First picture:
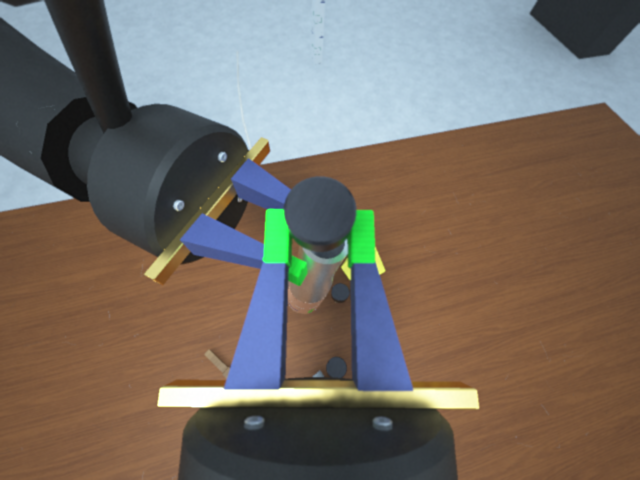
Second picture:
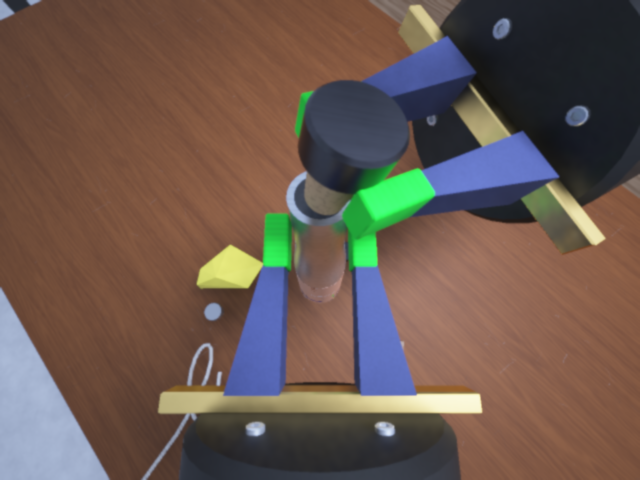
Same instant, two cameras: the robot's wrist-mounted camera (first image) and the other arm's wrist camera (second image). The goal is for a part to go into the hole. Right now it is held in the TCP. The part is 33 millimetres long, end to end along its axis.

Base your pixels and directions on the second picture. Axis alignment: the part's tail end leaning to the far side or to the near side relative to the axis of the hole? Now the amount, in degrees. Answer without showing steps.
2 degrees to the near side

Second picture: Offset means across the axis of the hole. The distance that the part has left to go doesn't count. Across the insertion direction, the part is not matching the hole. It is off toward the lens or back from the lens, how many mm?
Toward the lens, 3 mm.

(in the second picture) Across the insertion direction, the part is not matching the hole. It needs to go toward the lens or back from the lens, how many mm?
Back from the lens, 3 mm.

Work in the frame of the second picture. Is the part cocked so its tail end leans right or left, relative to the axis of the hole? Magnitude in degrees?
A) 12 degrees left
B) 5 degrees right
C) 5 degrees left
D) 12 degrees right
D
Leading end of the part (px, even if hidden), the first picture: (319, 235)
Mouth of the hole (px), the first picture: (326, 240)
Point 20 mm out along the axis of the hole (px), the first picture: (333, 220)
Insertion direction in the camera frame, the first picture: [-0.14, 0.40, 0.91]
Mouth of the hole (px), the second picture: (319, 196)
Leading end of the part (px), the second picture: (325, 195)
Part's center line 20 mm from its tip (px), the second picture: (342, 157)
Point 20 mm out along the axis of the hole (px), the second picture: (319, 156)
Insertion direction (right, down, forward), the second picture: [0.00, 0.40, 0.92]
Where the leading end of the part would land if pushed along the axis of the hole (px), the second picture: (324, 203)
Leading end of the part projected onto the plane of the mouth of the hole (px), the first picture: (318, 240)

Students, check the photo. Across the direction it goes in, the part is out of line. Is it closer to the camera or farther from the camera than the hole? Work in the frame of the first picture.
Closer

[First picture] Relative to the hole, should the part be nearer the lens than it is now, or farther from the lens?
Farther
